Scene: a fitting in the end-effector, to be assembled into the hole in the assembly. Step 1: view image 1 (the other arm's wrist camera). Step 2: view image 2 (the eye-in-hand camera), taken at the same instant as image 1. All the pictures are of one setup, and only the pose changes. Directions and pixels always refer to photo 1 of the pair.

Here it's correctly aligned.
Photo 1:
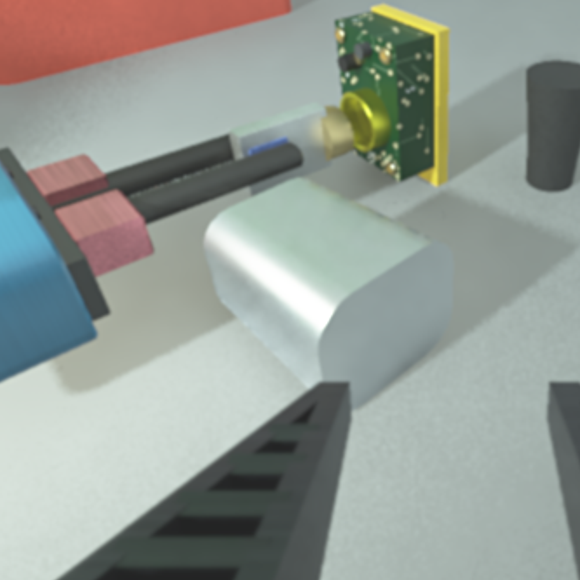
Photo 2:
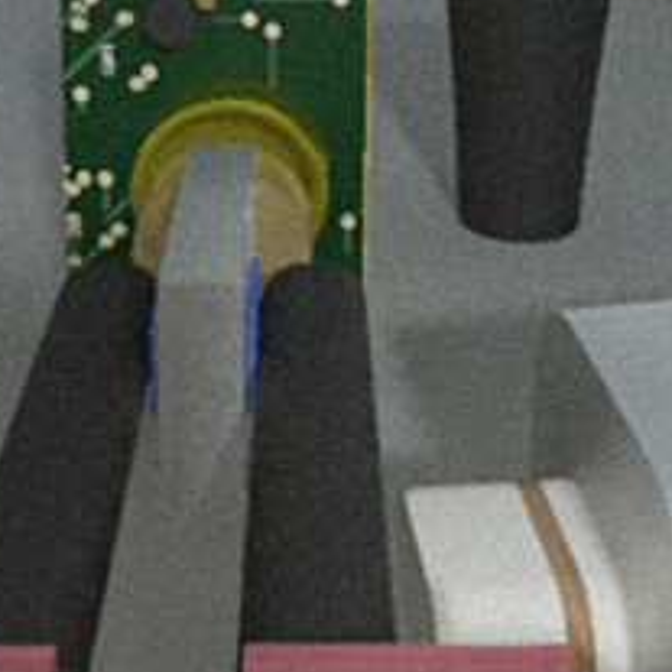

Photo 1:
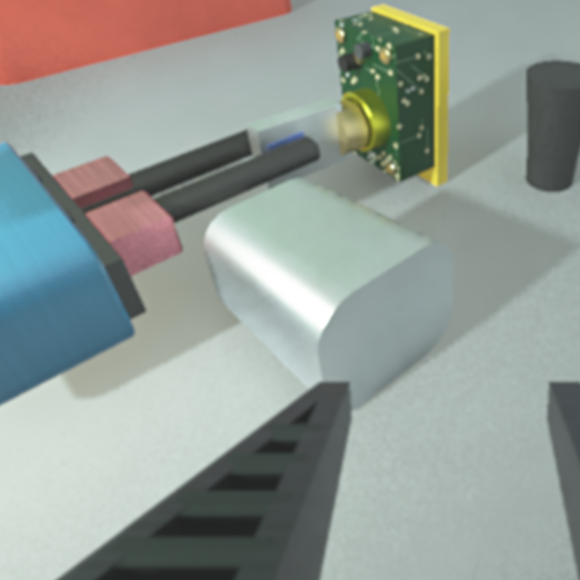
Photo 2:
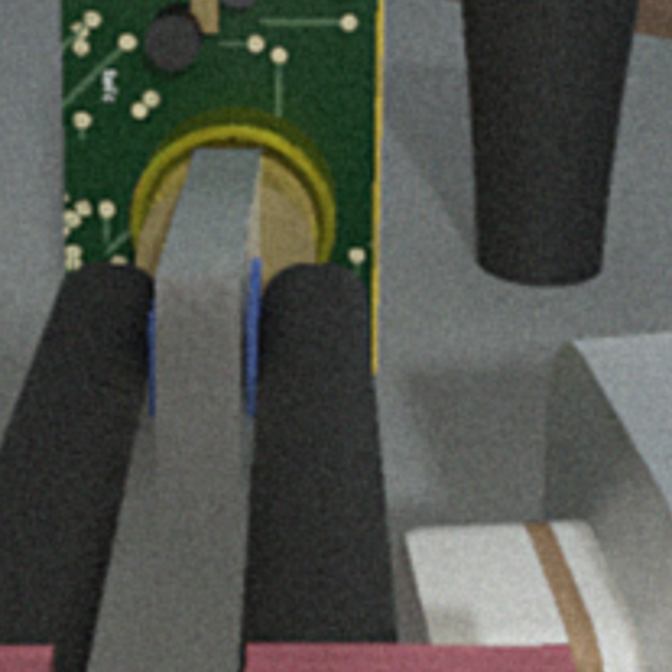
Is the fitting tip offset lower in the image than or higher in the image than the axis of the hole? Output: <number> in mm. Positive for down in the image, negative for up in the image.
0.0
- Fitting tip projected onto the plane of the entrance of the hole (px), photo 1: [356, 123]

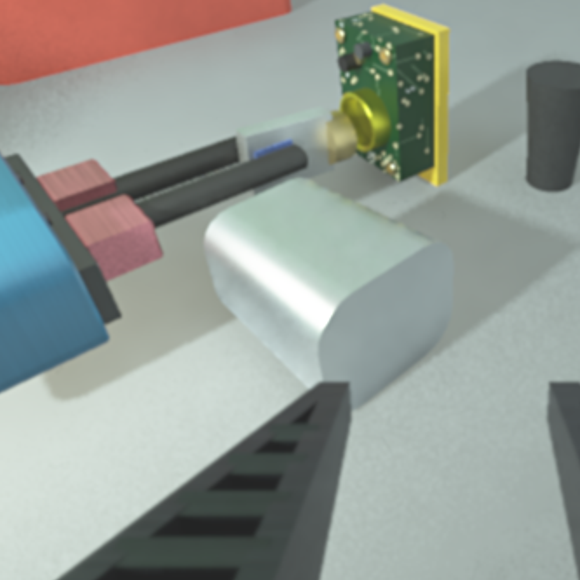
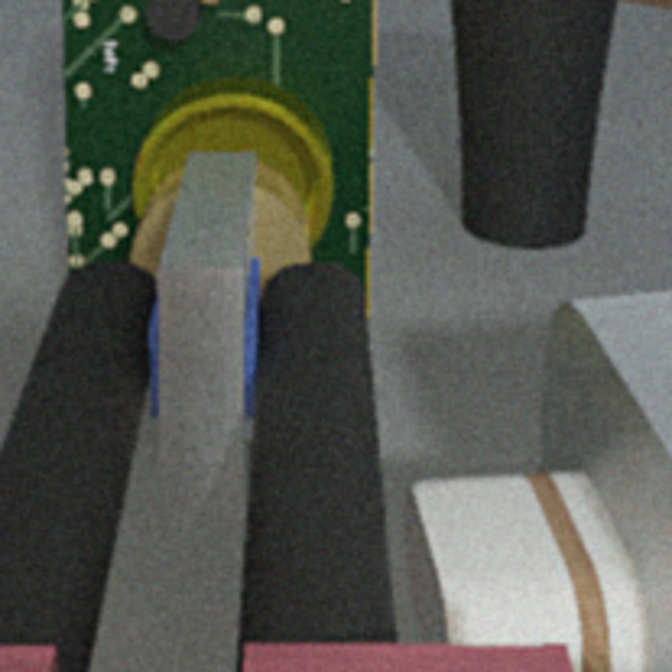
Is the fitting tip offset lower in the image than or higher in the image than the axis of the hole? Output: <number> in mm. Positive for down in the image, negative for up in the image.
+2.7
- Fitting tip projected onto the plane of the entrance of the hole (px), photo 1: [355, 129]

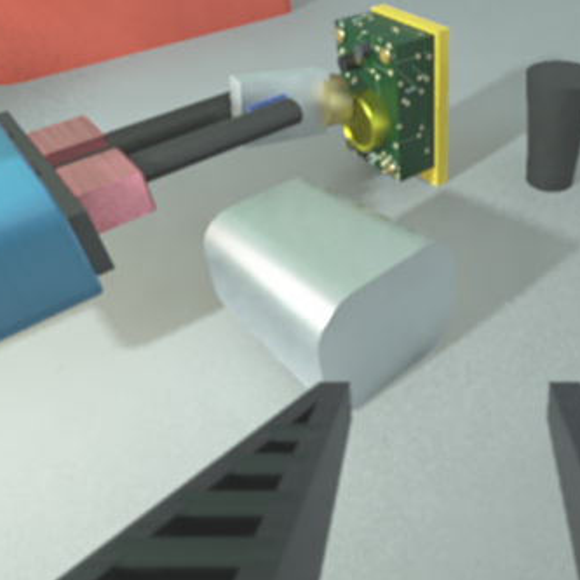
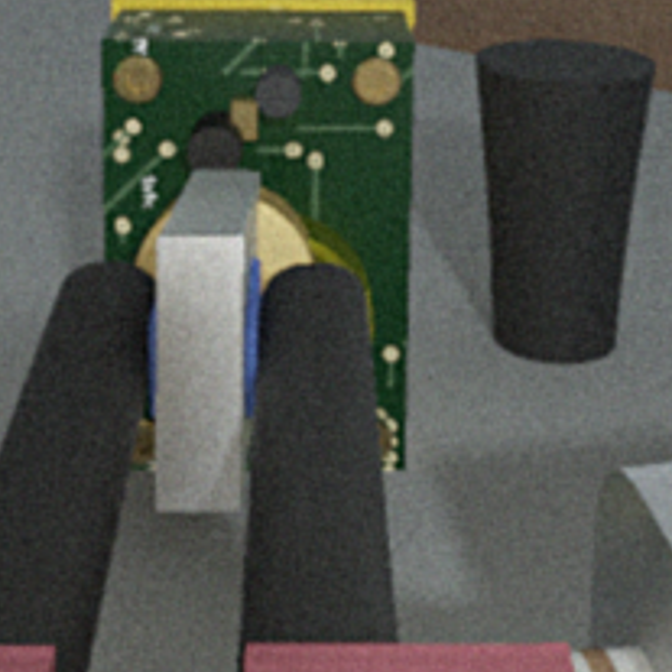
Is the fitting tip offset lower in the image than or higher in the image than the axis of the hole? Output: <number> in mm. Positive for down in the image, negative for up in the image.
-12.9
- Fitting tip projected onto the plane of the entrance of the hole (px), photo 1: [346, 96]
